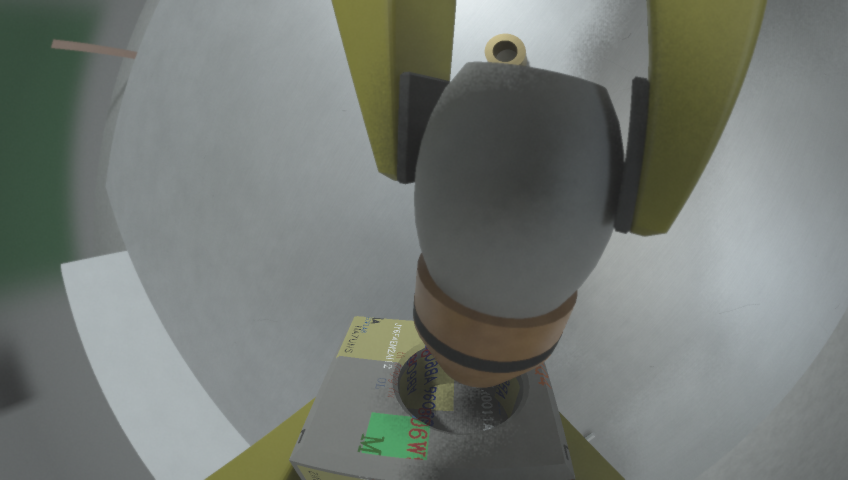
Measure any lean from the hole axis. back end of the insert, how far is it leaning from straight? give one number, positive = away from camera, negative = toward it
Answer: -5°

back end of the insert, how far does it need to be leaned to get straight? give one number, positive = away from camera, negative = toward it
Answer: +5°

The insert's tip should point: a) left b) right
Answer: b

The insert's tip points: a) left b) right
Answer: a

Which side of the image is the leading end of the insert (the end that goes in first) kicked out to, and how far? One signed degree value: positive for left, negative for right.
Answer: 5°

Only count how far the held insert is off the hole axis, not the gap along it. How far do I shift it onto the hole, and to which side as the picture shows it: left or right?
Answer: 2.3 mm to the left
